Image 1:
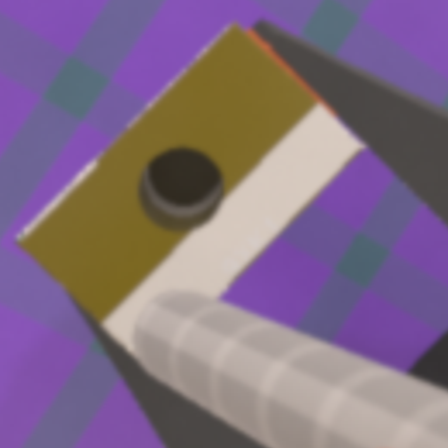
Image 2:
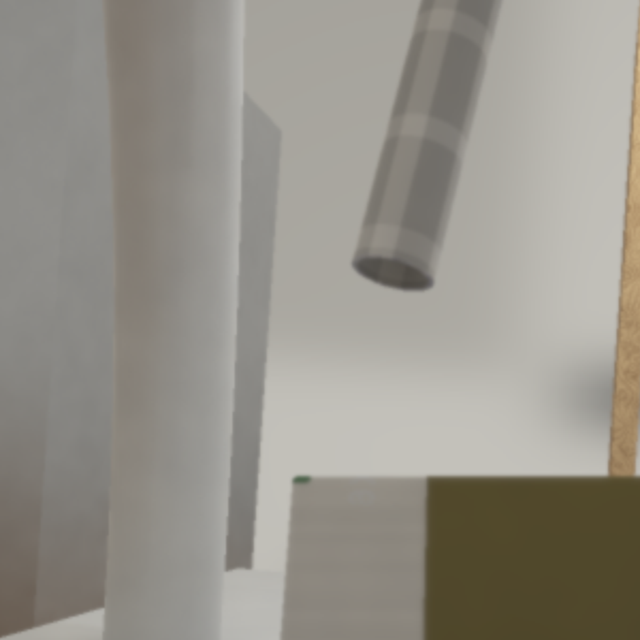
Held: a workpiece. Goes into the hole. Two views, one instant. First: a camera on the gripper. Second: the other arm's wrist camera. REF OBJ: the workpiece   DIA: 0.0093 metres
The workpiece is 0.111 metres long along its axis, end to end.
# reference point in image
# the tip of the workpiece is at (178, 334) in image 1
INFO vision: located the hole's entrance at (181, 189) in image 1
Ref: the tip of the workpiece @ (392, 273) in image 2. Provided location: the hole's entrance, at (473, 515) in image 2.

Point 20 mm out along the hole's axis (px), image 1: (178, 206)
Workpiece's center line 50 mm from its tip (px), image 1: (353, 423)
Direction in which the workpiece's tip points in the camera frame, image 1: [-0.44, 0.07, 0.90]
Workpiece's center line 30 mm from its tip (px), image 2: (452, 36)
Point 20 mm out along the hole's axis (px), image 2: (473, 351)
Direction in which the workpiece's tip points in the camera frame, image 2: [-0.21, 0.95, -0.21]
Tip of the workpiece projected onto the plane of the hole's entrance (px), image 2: (384, 485)
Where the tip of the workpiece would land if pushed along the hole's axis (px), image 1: (182, 297)
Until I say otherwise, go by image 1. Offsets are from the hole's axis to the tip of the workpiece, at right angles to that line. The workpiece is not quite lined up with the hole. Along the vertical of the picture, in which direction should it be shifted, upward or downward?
Upward
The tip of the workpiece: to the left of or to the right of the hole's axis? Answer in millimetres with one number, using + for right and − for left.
0.2
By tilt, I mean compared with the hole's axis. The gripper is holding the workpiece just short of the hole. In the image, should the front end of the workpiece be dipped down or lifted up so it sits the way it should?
up
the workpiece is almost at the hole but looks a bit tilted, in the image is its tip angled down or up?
its tip is angled down.
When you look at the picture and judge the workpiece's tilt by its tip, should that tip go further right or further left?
The tip should go further right.
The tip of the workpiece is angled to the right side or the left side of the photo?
It is angled to the left side.
